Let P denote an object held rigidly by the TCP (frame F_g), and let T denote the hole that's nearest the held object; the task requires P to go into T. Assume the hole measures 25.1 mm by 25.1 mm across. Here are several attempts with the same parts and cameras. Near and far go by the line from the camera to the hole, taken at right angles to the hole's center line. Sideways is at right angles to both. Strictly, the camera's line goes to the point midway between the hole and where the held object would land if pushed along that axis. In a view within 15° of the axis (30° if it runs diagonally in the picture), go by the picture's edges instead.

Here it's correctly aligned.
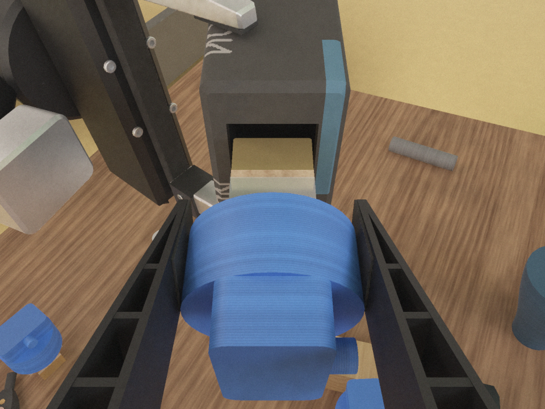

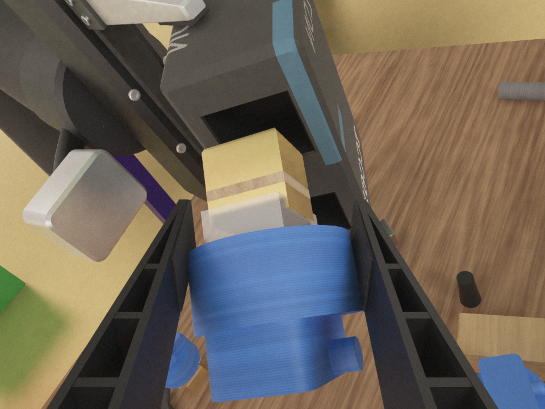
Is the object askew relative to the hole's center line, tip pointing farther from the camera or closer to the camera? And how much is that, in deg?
20° closer

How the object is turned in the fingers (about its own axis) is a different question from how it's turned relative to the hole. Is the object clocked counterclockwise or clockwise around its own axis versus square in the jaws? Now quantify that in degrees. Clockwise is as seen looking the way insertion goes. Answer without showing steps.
22° counterclockwise

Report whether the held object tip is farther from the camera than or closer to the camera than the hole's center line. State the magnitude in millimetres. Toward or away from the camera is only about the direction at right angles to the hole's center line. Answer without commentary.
0 mm

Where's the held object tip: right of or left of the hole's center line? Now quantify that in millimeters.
2 mm left
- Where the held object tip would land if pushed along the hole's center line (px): (254, 135)
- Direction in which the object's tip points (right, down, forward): [-0.15, -0.95, 0.27]

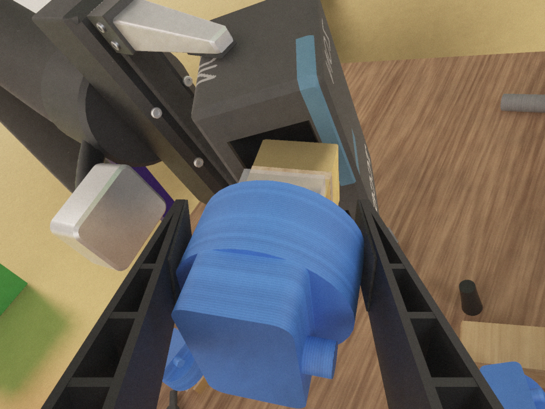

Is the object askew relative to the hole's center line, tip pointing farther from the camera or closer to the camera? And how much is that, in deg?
6° farther

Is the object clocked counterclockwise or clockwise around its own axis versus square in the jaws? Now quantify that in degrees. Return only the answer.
7° counterclockwise

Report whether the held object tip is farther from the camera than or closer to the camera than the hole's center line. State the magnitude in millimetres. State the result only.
2 mm closer

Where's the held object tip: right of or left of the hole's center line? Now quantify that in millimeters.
7 mm right
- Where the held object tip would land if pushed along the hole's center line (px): (302, 153)
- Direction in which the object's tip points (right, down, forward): [0.24, -0.73, 0.64]

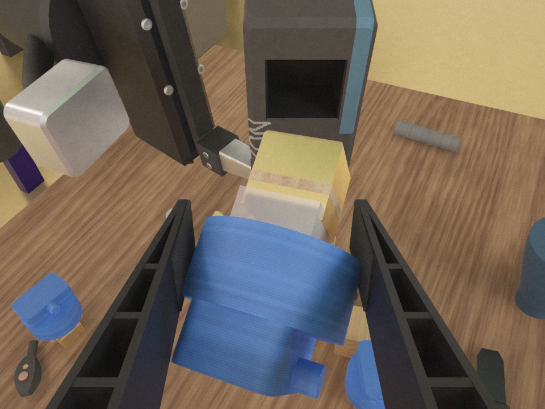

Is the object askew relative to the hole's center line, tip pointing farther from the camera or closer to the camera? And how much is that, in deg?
18° closer

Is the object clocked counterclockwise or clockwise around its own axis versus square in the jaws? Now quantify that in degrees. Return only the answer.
15° counterclockwise

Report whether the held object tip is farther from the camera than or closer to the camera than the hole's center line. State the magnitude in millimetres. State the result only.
6 mm closer

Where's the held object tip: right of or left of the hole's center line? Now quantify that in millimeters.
1 mm right
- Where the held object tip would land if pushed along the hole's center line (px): (305, 77)
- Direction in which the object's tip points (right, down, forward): [0.29, -0.92, 0.26]

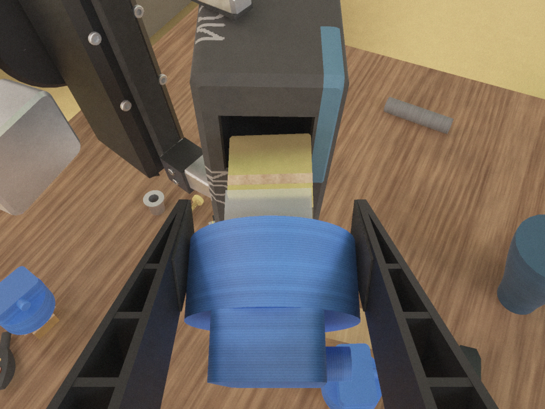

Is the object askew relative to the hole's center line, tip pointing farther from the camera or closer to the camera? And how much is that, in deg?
7° closer

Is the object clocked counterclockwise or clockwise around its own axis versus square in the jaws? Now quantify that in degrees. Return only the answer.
4° counterclockwise

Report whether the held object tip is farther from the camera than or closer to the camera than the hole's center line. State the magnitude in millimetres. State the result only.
0 mm

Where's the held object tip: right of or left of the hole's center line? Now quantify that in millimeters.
2 mm right
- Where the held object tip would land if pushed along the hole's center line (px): (272, 146)
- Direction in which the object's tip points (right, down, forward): [0.00, -0.92, 0.39]

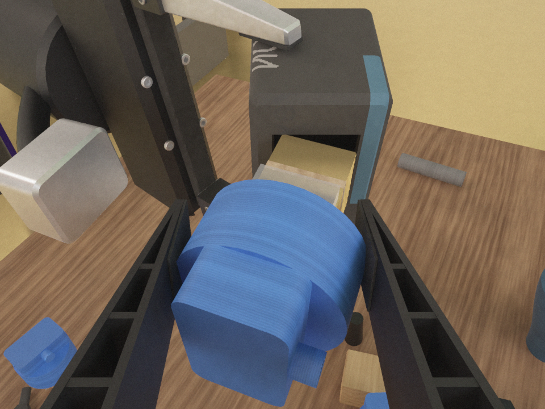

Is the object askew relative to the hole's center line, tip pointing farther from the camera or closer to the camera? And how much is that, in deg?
5° farther

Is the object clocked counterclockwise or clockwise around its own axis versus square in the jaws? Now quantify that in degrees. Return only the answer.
0°

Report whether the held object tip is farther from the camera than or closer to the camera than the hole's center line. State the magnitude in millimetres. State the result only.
4 mm closer

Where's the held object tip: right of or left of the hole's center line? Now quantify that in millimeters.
1 mm right
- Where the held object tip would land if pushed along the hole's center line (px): (315, 155)
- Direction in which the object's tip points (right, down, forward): [0.35, -0.72, 0.60]

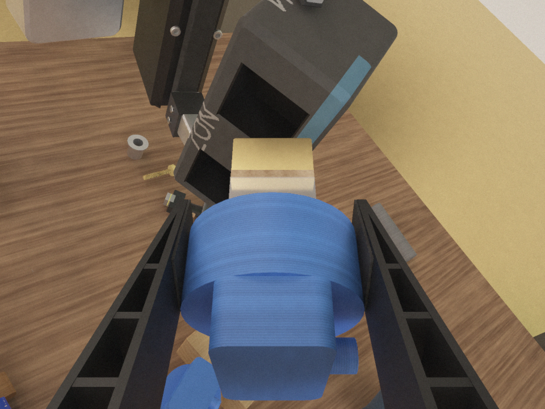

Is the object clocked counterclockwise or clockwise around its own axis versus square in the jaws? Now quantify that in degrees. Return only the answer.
0°

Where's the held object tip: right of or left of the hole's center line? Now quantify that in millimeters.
12 mm right
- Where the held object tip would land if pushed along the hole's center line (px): (295, 132)
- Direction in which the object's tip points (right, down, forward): [0.00, -0.81, 0.59]

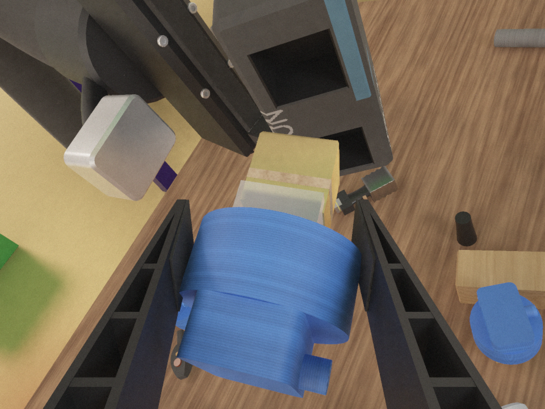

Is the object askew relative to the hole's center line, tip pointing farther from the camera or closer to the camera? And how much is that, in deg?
5° closer

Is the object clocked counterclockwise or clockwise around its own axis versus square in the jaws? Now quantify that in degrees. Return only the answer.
8° counterclockwise

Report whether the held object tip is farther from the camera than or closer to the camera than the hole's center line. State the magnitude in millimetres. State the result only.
3 mm farther

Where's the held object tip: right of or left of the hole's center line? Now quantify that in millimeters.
2 mm left
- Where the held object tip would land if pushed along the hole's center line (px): (296, 79)
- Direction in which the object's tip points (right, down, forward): [0.24, -0.88, 0.40]
